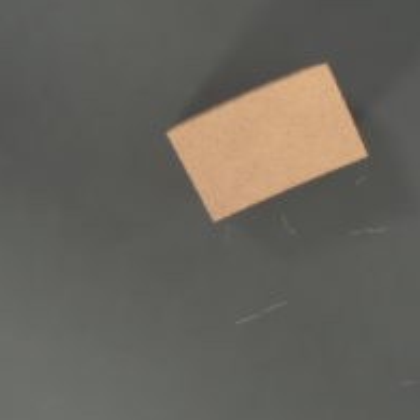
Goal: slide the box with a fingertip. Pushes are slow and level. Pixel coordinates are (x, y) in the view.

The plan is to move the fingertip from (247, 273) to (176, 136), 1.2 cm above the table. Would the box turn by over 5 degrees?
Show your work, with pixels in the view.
In the view, it goes mostly up.
The center of mass is at (261, 137).
The push's line passes left of the center of mass.
Pushing up, left of the center of mass, turns it clockwise.
Answer: Yes.
